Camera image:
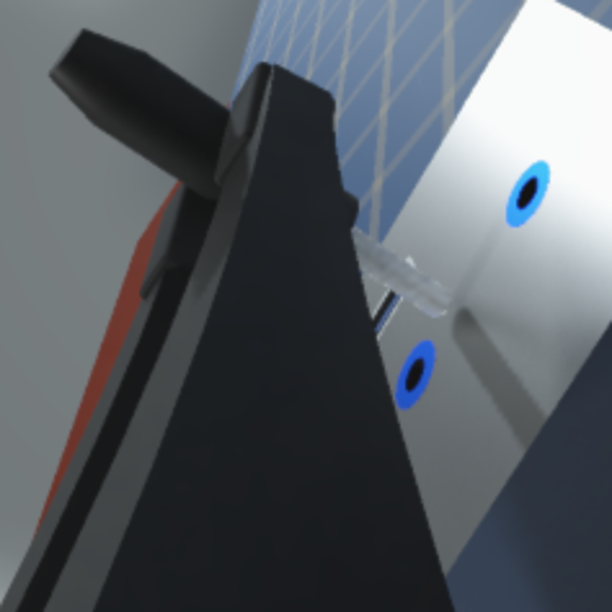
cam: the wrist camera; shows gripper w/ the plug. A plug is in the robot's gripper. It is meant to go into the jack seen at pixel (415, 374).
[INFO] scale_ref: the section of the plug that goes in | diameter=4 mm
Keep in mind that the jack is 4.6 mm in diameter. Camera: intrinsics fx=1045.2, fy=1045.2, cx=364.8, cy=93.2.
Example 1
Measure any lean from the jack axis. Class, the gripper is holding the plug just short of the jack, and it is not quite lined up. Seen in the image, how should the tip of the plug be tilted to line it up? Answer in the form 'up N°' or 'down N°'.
up 7°
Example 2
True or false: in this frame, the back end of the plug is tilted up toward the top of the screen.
True
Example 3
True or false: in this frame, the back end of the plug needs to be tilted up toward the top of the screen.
False
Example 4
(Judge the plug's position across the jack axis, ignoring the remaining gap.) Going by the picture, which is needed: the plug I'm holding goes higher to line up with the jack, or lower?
lower
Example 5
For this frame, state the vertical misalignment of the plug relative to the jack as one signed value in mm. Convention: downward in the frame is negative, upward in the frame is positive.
+9.2 mm
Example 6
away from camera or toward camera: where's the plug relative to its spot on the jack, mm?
toward camera, 2.7 mm
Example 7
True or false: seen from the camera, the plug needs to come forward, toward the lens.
False
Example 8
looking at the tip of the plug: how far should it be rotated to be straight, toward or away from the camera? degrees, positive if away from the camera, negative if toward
-5°
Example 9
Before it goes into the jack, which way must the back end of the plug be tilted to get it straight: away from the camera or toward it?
The back end must be tilted 5° away from the camera.
